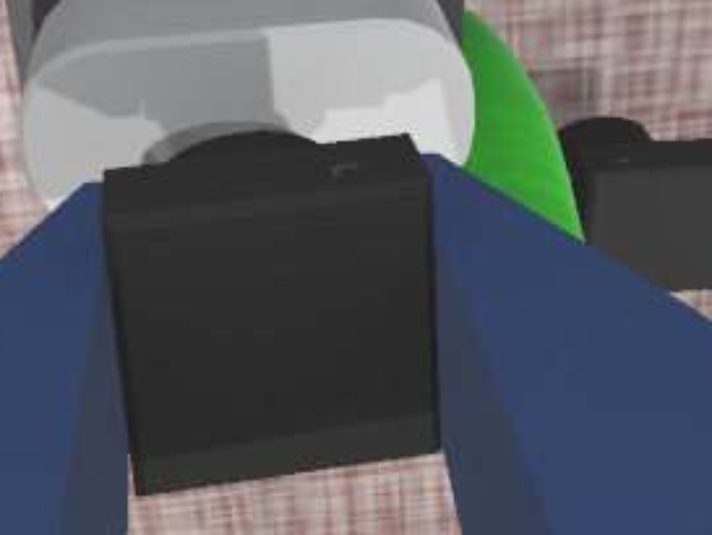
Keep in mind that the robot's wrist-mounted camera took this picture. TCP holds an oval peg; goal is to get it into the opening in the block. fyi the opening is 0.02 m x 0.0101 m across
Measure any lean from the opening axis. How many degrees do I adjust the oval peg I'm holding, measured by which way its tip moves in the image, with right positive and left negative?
3°
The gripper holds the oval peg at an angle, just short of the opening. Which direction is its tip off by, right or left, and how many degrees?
Left, 3 degrees
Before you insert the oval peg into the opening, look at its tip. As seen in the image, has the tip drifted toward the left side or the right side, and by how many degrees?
The left side, 3 degrees
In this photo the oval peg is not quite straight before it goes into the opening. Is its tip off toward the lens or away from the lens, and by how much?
Away from the lens, 7°
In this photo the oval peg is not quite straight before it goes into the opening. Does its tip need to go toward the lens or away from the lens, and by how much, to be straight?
Toward the lens, 7°
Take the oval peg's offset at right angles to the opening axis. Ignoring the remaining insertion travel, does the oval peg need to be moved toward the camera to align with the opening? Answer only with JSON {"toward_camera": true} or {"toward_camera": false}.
{"toward_camera": false}
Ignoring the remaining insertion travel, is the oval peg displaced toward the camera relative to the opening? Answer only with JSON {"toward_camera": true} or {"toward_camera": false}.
{"toward_camera": true}
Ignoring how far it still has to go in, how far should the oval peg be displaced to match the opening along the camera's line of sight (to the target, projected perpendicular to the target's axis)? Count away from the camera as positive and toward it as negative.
+2.7 mm
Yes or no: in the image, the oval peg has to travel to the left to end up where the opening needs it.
Yes
